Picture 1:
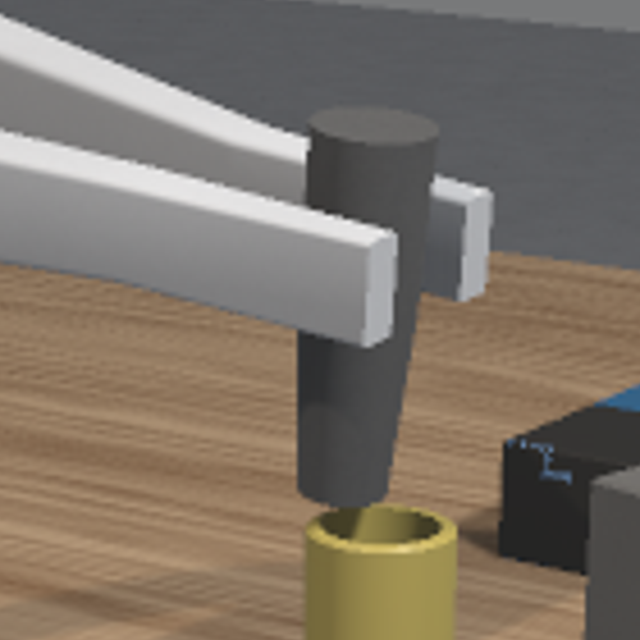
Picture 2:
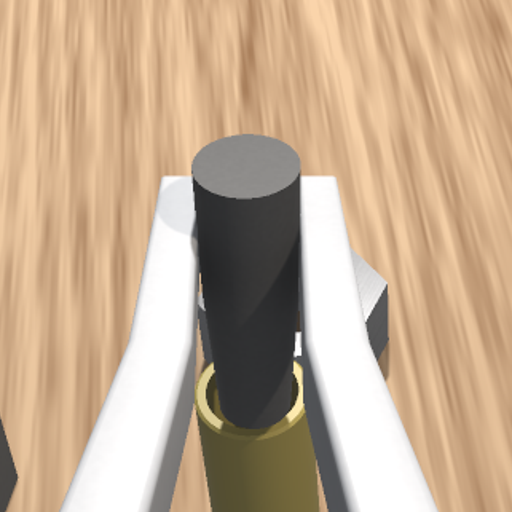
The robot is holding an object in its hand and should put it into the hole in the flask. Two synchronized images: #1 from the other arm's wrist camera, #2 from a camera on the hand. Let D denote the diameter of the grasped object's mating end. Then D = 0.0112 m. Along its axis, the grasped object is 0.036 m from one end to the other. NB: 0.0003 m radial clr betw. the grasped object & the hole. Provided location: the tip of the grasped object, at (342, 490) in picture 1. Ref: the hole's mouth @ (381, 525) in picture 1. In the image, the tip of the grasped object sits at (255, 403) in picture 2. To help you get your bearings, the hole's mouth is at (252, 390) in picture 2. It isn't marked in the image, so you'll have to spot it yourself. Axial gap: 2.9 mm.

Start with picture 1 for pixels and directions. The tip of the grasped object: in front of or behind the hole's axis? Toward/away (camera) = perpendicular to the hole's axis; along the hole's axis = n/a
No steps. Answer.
behind

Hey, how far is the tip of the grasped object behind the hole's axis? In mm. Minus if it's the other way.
1.9

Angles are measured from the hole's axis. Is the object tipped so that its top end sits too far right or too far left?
right

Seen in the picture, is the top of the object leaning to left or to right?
right

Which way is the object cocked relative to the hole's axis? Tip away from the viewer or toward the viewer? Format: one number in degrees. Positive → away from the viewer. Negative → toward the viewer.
5.7

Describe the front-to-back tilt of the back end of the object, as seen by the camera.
Leaning toward the camera
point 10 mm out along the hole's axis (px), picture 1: (383, 424)
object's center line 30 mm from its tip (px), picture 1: (368, 187)
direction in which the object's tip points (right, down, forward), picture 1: [-0.06, 0.87, 0.49]
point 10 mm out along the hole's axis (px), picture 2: (246, 338)
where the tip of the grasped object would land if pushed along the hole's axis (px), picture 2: (256, 417)
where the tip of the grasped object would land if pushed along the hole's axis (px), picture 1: (341, 519)
